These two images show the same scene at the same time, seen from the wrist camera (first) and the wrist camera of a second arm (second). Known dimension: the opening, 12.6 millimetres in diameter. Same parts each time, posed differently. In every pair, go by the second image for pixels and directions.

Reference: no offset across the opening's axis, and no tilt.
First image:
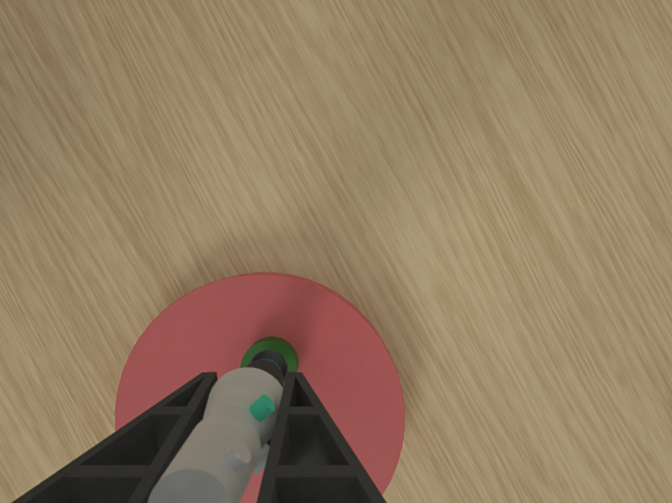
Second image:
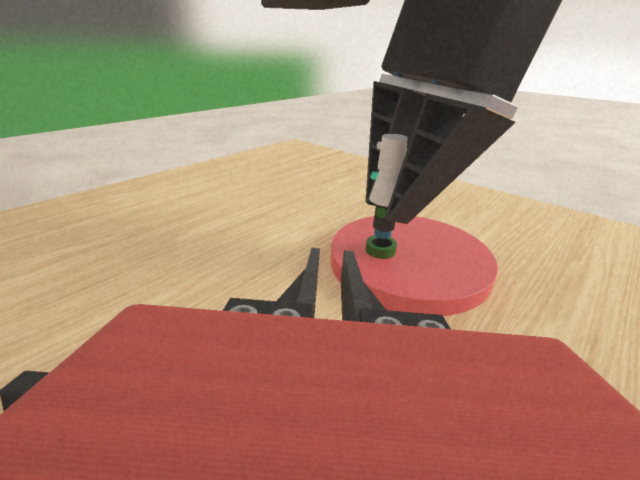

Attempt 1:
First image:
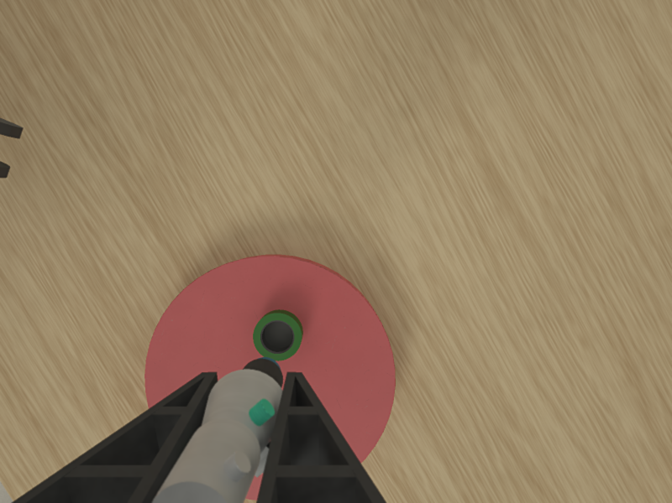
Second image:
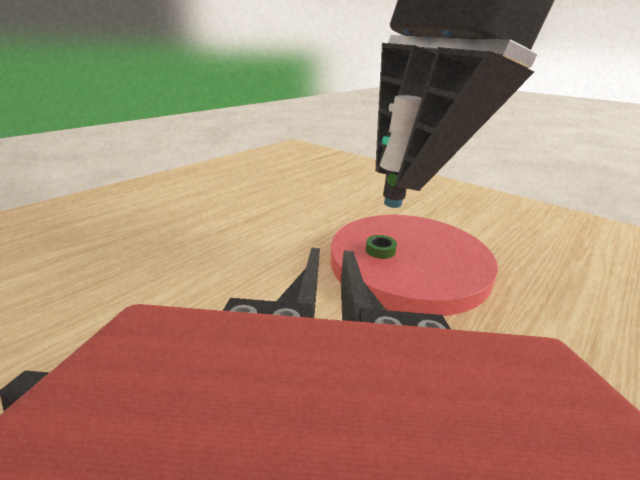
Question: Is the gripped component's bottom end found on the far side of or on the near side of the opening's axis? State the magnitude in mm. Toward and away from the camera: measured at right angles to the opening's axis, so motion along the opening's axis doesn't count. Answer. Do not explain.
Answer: far side, 2.3 mm
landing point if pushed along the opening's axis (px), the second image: (387, 241)
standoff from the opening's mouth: 25.9 mm

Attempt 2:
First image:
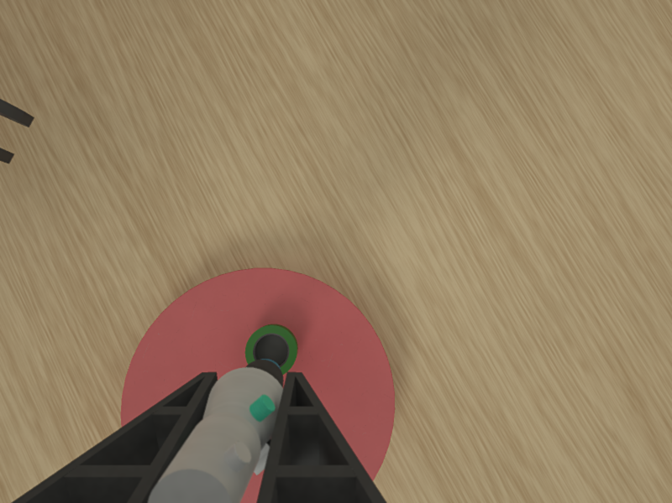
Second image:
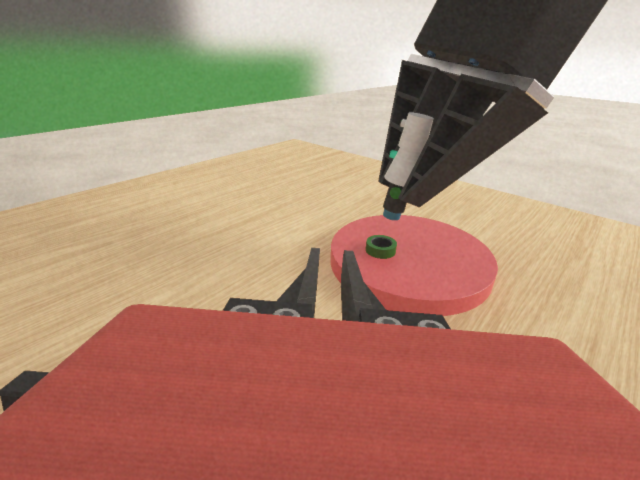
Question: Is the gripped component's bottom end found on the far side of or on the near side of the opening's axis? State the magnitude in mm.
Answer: far side, 3.0 mm
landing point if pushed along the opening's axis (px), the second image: (387, 240)
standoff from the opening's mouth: 17.3 mm

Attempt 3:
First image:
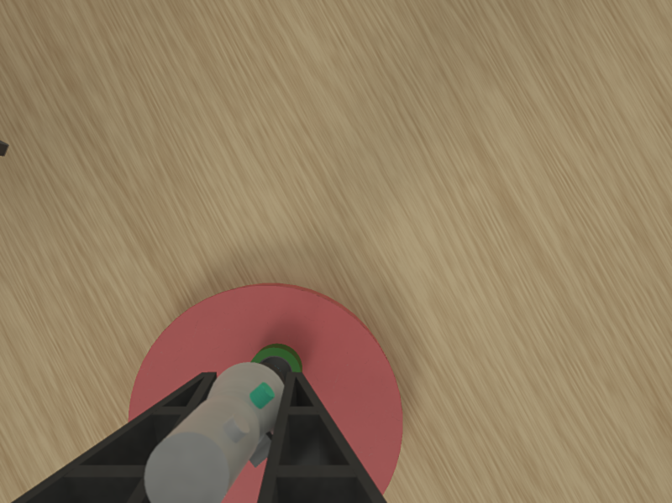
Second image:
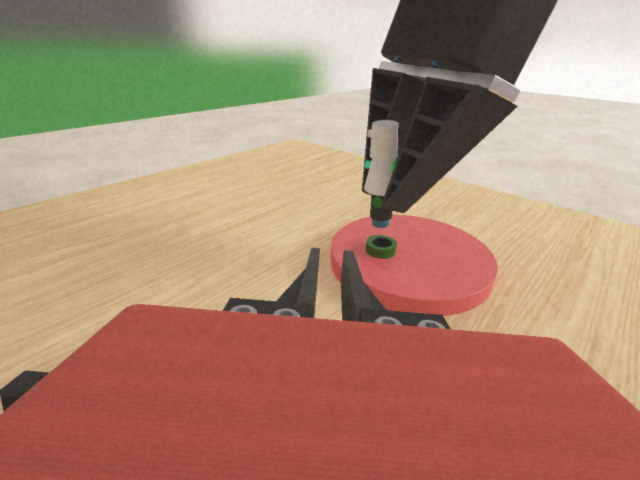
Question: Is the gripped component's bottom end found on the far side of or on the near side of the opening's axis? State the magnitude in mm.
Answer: near side, 1.2 mm
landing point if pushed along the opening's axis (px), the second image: (378, 242)
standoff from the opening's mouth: 13.4 mm

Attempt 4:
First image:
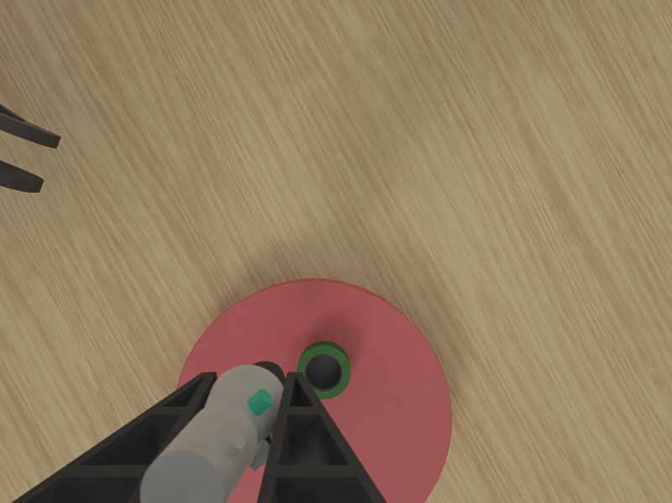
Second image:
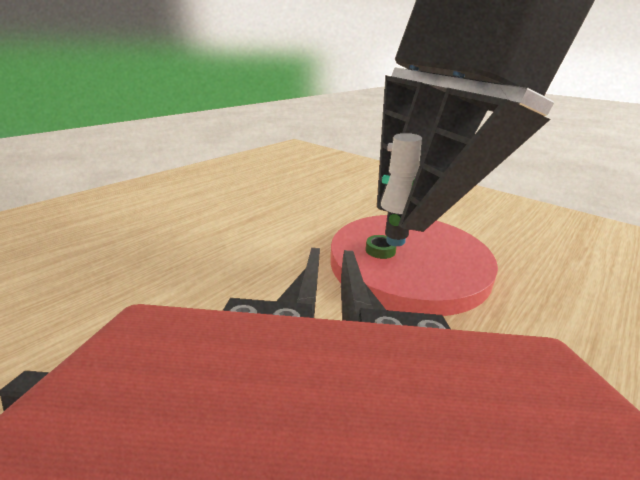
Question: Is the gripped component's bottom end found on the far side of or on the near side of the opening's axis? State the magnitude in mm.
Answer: near side, 16.0 mm
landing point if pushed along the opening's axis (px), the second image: (393, 256)
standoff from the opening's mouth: 10.4 mm
